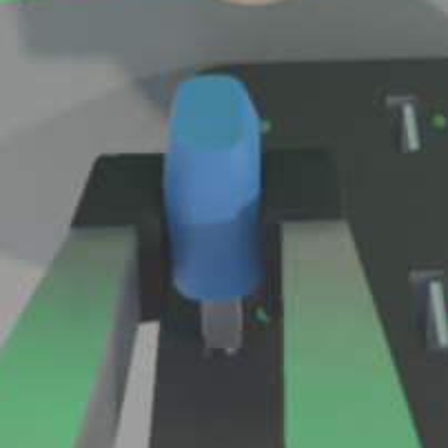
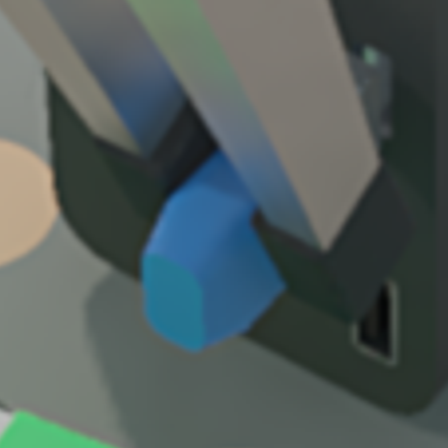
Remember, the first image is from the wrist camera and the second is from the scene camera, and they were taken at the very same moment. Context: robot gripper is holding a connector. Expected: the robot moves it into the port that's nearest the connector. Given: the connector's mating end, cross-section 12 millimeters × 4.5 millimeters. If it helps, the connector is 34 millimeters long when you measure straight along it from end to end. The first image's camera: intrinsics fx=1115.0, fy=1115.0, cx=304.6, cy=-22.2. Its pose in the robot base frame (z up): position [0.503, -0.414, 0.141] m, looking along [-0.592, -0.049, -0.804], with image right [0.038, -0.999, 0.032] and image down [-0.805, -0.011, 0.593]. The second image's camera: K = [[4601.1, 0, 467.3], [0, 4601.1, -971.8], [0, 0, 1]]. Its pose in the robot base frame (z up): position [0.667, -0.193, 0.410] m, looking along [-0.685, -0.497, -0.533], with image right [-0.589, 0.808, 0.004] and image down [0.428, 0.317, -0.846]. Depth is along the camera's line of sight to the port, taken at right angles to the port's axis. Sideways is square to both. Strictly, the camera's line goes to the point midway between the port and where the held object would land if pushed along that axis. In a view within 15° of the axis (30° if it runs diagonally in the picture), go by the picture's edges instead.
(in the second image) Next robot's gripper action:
It's lined up and straight, so slide it straight in.
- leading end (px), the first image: (224, 308)
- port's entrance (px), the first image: (224, 316)
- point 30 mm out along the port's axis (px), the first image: (211, 148)
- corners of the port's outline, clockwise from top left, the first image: (207, 277), (243, 276), (242, 356), (204, 358)
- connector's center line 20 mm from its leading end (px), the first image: (215, 201)
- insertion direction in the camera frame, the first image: [0.01, 0.80, 0.59]
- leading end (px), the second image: (364, 98)
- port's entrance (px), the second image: (372, 90)
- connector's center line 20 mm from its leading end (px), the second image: (254, 215)
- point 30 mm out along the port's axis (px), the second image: (206, 267)
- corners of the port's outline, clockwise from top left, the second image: (353, 40), (390, 58), (390, 140), (354, 122)
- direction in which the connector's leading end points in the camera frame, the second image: [0.55, -0.44, 0.71]
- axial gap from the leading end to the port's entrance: 1.5 mm
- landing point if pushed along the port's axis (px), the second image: (372, 90)
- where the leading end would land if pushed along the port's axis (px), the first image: (224, 316)
